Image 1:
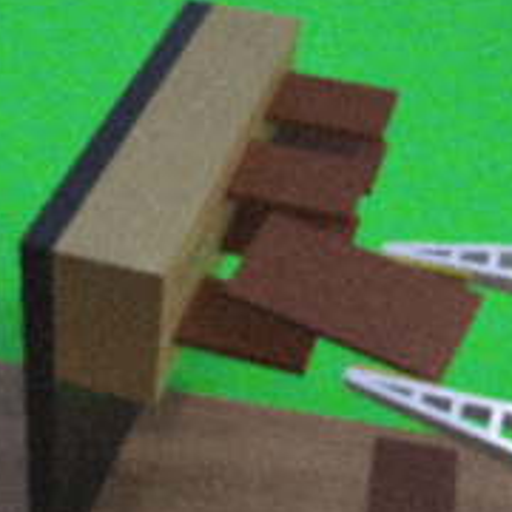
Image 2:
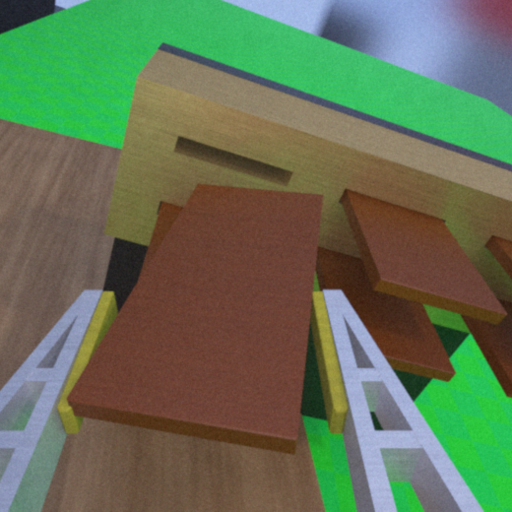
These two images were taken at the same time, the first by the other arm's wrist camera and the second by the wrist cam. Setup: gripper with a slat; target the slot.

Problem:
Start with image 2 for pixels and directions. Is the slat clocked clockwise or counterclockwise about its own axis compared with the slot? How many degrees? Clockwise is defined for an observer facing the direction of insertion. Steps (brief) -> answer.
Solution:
Across its leading end, its midline runs from (198, 189) to (322, 200)
Matched to the slot, that would run from (200, 171) to (317, 218)
So it's rolled about 19° counterclockwise
So: counterclockwise, 19°

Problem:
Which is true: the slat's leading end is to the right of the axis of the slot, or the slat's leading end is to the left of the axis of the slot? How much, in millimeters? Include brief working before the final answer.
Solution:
Leading end at (259, 194), slot at (234, 161)
Gap along the axis ≈ 13.4 mm
Pushed straight in, it lands at (257, 170)
Its miss has a component of 23.5 px right
Scale that way ≈ 3.88 px/mm
Offset = 23.5 / 3.88 = 6.1 mm
So: right, 6.1 mm

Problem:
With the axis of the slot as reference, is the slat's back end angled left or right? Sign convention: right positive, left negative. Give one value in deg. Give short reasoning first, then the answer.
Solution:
Leading end at (259, 194)
50 mm back along its center line: (203, 353)
If it were straight, that would be at (268, 357)
The difference has a component of 64.9 px left
At about 6.88 px/mm, that's 64.9 / 6.88 = 9.4 mm
Its back end leans asin(9.4 / 50) = 11° that way, so its leading end points right
So: -11

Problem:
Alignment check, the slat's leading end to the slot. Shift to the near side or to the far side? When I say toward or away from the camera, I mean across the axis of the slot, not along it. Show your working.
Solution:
Image 2: leading end at (259, 194), slot at (234, 161)
Image 1: leading end at (246, 253), slot at (193, 254)
Let g be the gap along the axis, d the offset away from image 2's camera, and s the offset to the right in image 2
s ≈ 6.0 mm
In image 2 it looks 7.4 mm out along the axis: 0.41 g + 0.91 d - 0.06 s = 7.4
In image 1 it looks 14.2 mm out along the axis: 0.98 g + 0.16 d + 0.11 s = 14.2
Solving: g = 13.4 mm, d = 2.5 mm
So: near side
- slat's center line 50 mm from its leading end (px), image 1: (417, 322)
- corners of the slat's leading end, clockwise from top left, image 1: (270, 210), (270, 217), (221, 296), (221, 289)
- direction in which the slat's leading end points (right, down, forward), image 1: [-0.85, -0.41, 0.34]
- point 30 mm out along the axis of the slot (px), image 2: (231, 222)
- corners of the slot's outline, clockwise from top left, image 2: (178, 135), (293, 172), (286, 186), (173, 151)
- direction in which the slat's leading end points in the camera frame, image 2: [0.19, -0.53, 0.83]
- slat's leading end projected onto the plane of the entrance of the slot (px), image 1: (200, 242)
